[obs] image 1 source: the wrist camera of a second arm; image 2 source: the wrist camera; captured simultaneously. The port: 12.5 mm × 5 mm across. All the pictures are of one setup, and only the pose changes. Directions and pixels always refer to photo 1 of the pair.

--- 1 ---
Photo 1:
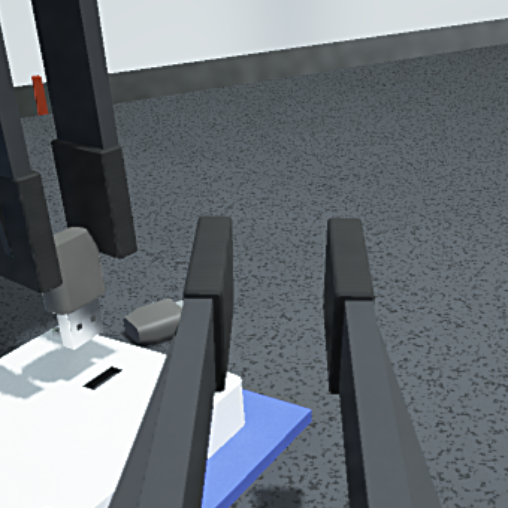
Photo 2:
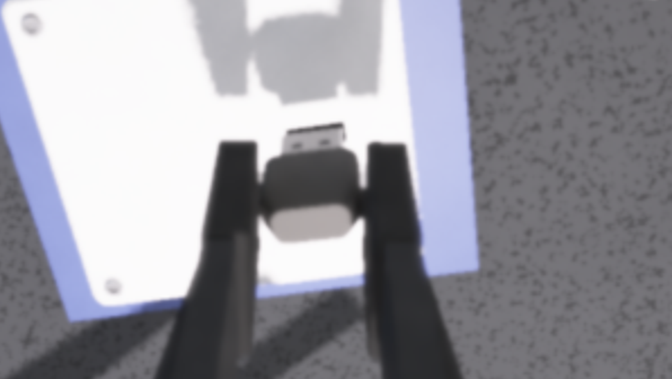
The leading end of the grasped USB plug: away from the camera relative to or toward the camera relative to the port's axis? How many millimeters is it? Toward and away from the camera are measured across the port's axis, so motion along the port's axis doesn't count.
3.3 mm away

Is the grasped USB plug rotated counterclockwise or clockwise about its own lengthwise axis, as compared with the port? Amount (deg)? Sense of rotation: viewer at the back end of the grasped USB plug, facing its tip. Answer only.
1° clockwise

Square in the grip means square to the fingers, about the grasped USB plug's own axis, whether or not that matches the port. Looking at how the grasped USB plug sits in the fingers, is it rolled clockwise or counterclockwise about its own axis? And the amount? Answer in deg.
8° counterclockwise

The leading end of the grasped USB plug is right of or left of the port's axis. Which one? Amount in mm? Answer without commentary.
3.2 mm left

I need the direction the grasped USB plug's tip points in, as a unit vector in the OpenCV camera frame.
[0.07, 0.89, 0.45]

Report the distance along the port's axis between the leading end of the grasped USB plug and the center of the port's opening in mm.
11.7 mm

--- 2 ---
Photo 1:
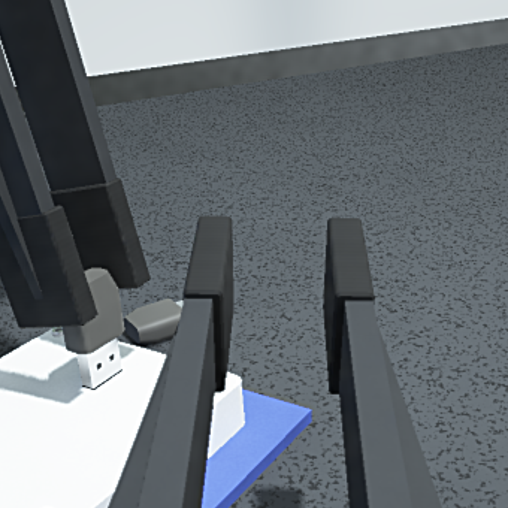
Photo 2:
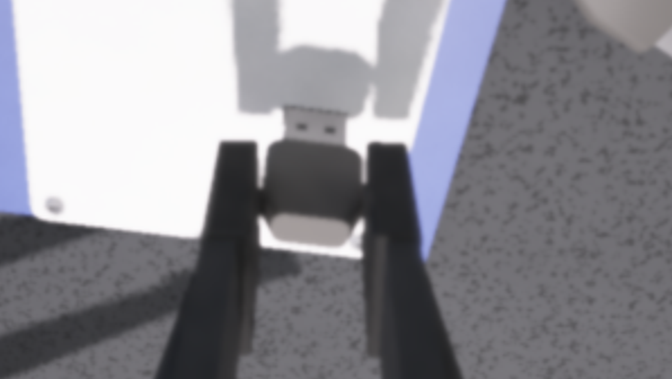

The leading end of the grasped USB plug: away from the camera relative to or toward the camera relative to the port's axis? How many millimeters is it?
0.2 mm away

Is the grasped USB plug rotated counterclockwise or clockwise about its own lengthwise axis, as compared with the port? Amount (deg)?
0°

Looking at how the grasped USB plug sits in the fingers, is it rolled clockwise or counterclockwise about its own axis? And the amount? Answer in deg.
7° clockwise

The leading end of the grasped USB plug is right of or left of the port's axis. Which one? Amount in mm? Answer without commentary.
0.1 mm left

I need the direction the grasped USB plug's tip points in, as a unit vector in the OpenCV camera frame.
[0.06, 0.90, 0.43]

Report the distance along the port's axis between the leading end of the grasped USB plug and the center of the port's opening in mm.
0.2 mm

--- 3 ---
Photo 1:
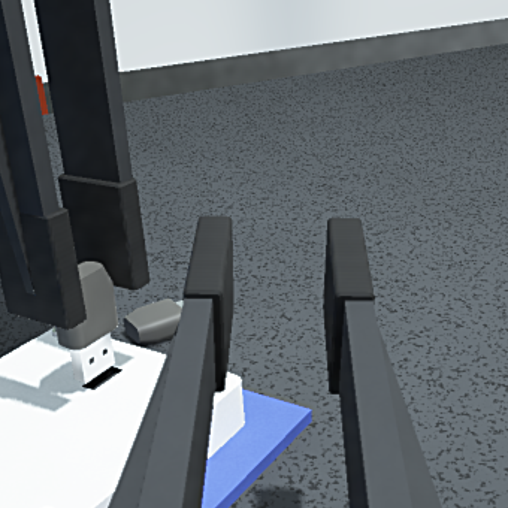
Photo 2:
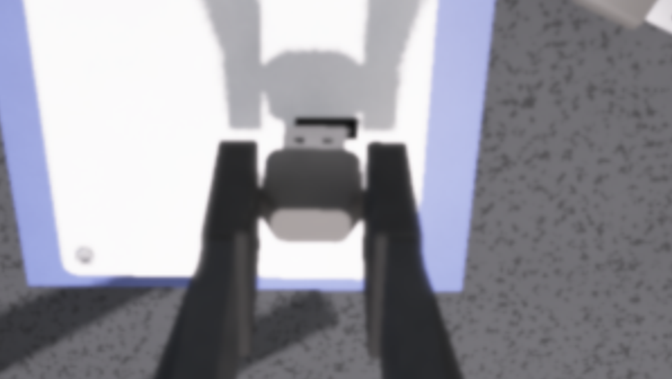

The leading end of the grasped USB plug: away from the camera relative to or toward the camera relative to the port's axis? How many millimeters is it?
1.6 mm toward

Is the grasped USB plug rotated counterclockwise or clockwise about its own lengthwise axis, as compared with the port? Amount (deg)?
0°

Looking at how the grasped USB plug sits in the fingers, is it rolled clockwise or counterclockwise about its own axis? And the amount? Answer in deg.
0°

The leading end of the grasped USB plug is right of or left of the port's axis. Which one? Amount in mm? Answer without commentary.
1.9 mm left

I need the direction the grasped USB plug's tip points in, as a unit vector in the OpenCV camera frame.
[0.03, 0.88, 0.47]

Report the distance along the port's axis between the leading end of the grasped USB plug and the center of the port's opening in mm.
3.5 mm

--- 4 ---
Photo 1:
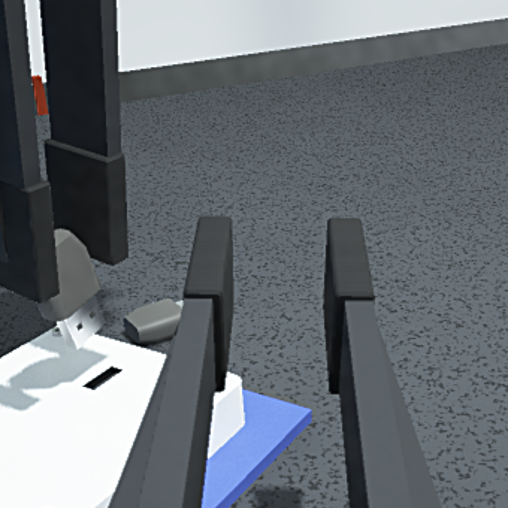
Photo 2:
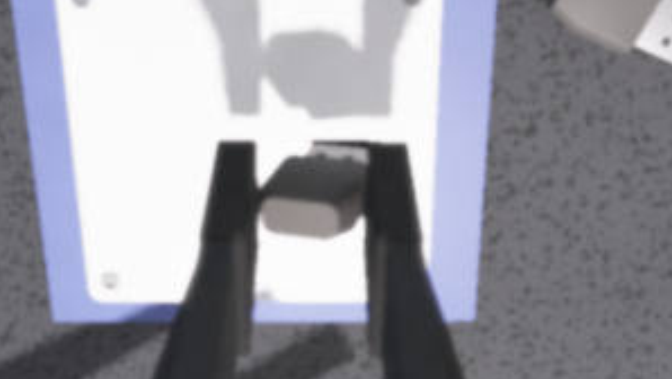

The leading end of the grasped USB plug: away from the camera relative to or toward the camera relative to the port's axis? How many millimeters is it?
2.4 mm away

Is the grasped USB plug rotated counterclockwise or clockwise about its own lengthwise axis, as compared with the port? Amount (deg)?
1° clockwise

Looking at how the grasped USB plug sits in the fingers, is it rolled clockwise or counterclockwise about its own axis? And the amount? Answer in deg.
0°

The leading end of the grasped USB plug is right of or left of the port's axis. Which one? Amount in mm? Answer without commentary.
2.3 mm left

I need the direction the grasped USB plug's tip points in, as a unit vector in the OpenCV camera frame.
[0.19, 0.77, 0.61]

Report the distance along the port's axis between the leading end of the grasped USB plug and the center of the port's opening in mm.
13.4 mm

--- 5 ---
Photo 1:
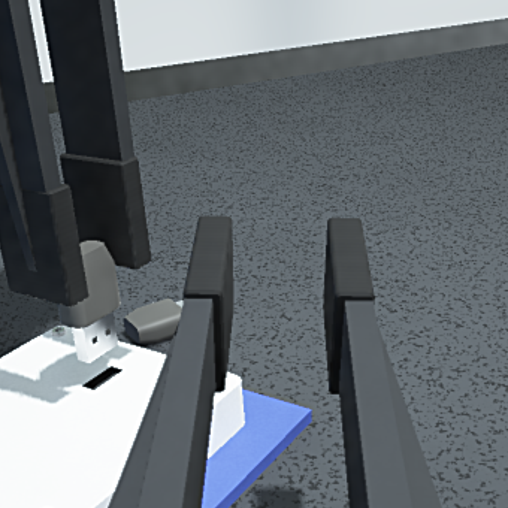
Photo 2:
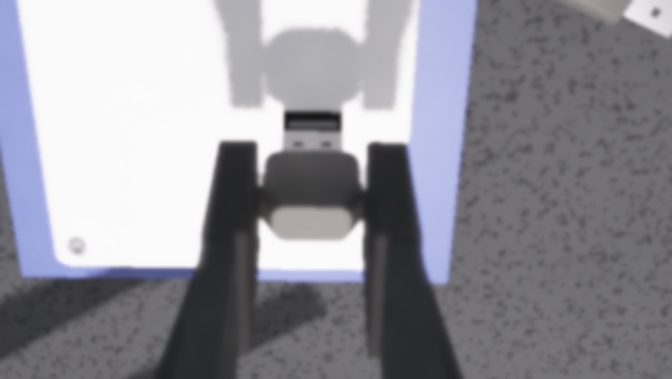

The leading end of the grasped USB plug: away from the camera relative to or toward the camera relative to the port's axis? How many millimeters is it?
0.0 mm

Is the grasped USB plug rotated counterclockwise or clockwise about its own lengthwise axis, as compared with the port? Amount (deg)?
0°

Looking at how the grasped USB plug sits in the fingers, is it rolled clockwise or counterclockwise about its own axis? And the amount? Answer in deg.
0°

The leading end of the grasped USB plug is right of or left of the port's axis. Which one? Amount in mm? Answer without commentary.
0.0 mm

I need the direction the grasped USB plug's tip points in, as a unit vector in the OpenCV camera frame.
[0.06, 0.90, 0.43]

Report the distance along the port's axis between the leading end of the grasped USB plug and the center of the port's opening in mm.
8.4 mm

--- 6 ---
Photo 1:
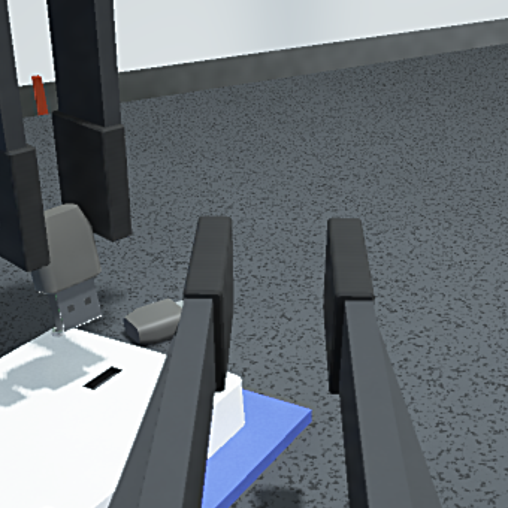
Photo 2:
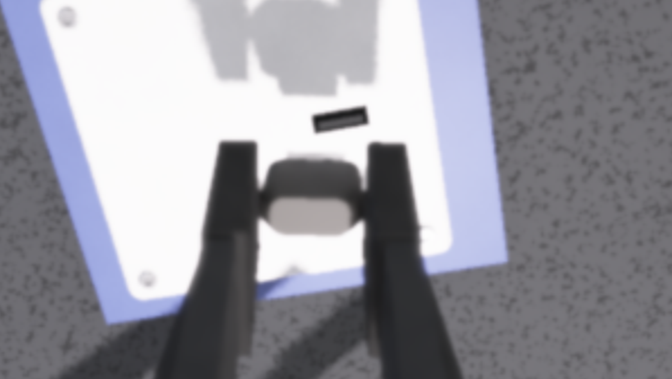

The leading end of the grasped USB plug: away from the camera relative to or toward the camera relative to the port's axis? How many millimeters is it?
3.5 mm toward

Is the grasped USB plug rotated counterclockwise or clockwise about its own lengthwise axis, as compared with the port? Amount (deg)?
12° clockwise

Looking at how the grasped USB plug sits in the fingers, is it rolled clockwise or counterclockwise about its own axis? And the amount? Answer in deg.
0°

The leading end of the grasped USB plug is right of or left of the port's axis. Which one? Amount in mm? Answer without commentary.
3.5 mm left

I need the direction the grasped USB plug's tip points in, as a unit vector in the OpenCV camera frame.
[0.14, 0.91, 0.38]

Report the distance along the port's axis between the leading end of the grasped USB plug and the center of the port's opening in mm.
20.4 mm
